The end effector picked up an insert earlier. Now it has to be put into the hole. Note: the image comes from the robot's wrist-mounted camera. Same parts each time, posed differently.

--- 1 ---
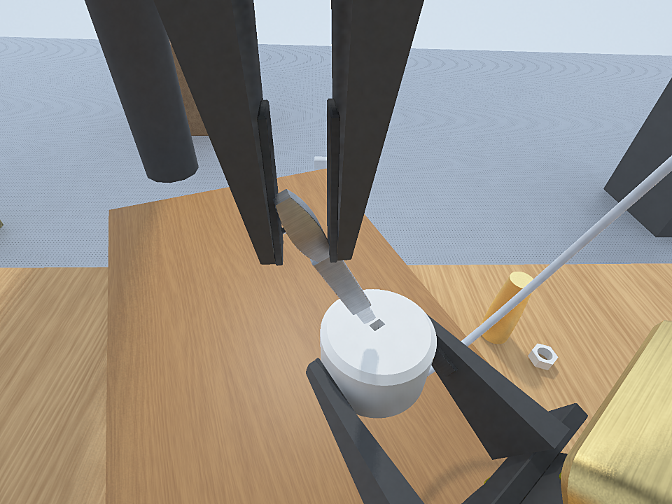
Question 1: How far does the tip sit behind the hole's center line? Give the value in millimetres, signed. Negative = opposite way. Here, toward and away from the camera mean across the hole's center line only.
-5.1
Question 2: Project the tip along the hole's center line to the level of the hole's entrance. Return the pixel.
[367, 335]

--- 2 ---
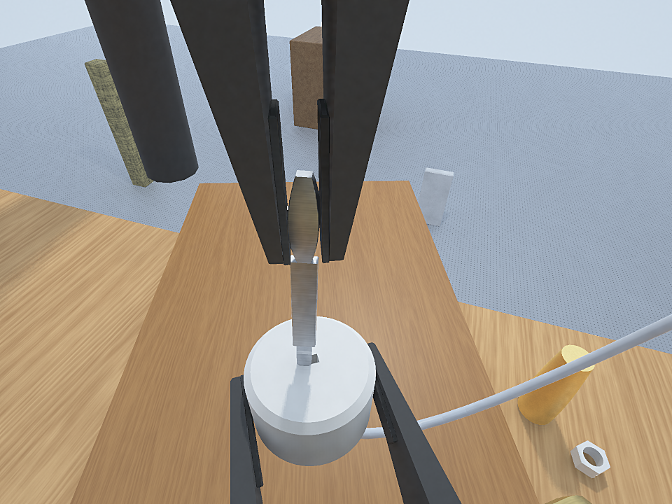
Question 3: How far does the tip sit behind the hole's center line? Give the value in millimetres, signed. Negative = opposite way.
-1.3
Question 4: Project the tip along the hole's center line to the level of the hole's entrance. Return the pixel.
[304, 364]

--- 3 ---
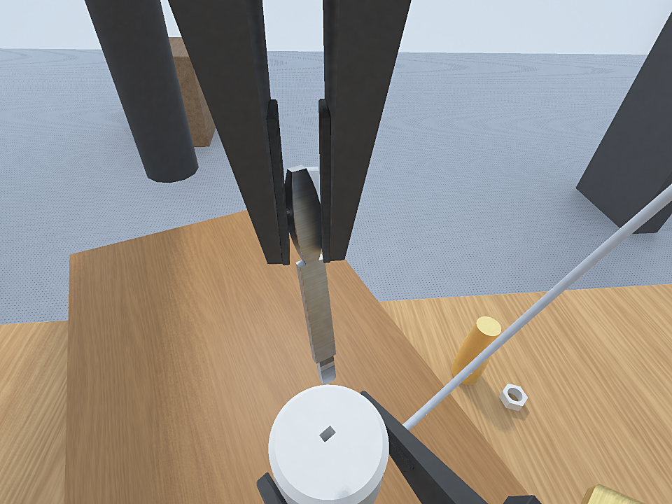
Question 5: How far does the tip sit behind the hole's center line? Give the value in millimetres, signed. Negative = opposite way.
3.0
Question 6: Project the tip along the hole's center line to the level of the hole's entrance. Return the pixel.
[328, 424]

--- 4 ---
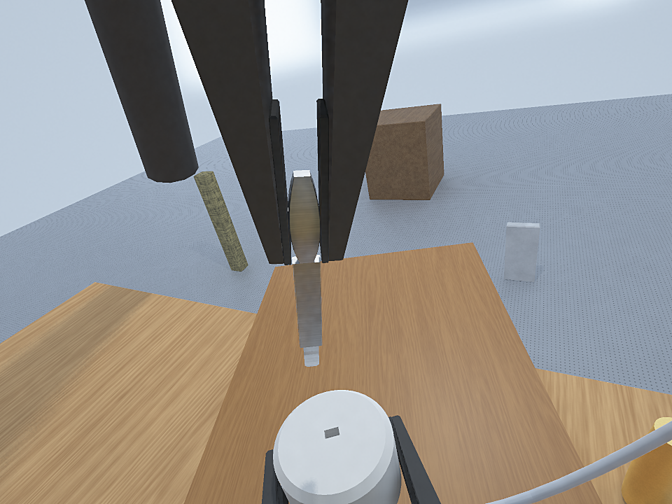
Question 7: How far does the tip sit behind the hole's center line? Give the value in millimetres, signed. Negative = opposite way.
4.0
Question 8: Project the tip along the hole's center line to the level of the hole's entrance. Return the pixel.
[330, 422]

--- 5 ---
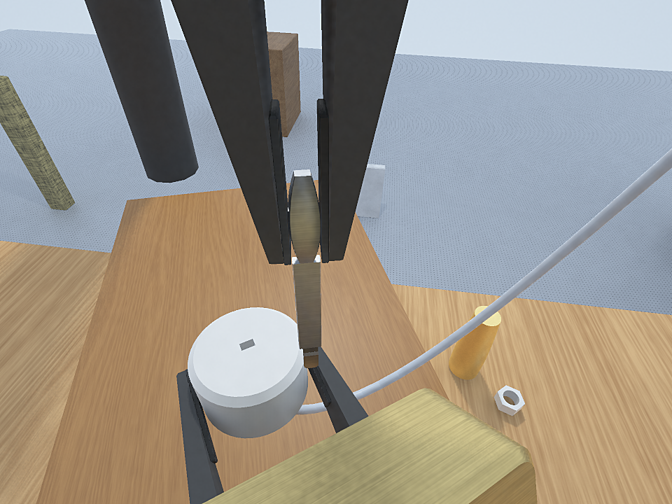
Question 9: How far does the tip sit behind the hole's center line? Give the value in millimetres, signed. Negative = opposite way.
-20.0
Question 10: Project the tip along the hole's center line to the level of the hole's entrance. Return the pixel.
[311, 382]

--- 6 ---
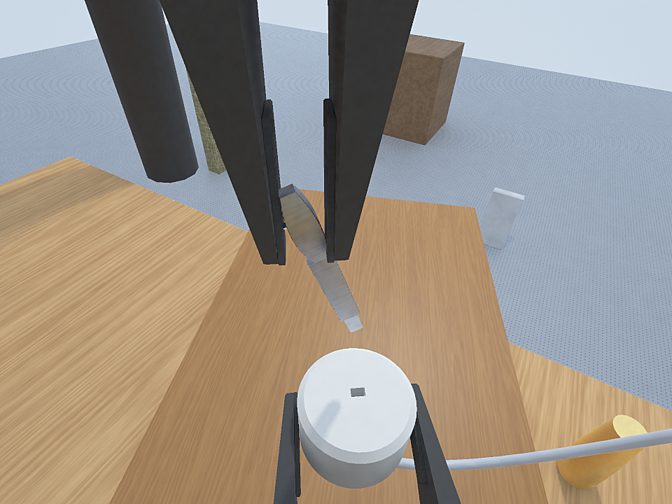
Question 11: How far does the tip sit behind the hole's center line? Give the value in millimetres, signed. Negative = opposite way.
10.4
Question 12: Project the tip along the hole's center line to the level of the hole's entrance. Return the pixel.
[352, 364]

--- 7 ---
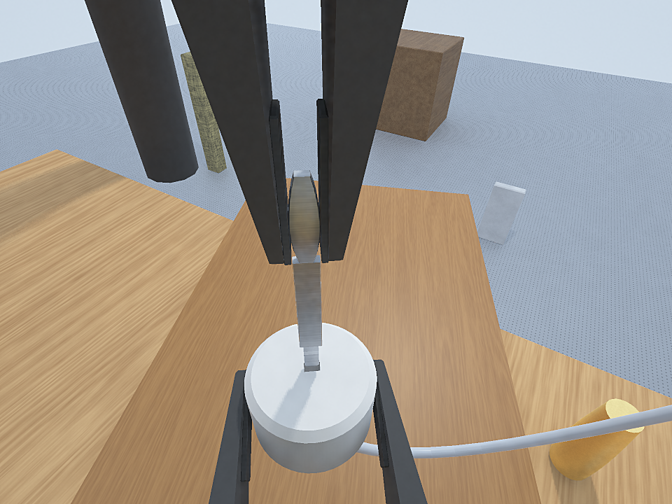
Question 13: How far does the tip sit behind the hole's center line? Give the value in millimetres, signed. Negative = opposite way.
0.0
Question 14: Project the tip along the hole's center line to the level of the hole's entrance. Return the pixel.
[312, 366]
